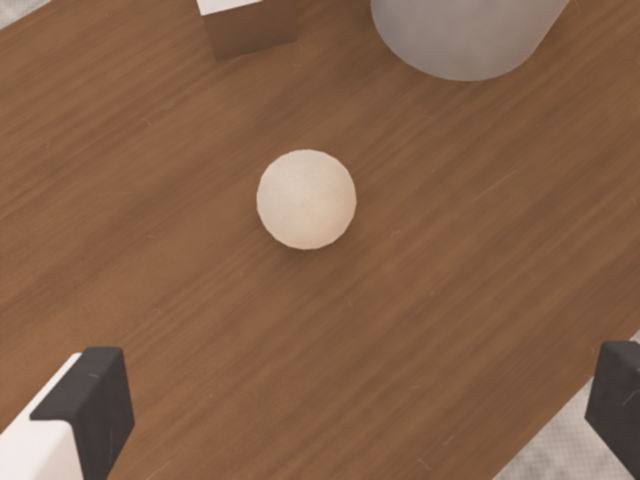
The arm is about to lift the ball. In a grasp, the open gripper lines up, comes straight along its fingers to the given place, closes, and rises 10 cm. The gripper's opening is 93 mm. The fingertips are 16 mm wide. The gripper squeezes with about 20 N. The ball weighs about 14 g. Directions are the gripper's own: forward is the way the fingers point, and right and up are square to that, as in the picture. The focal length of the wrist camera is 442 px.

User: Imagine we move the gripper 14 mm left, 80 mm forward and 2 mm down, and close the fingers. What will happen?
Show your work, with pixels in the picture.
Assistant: Open fingertips: [176, 254] and [425, 252]
Their height above the table: 7 mm
Way in: clear.
The fingers overlap it by 11 mm from their tips.
They only catch its edge, so the first finger pushes it aside.
Answer: A finger catches its edge, and pushes it aside.
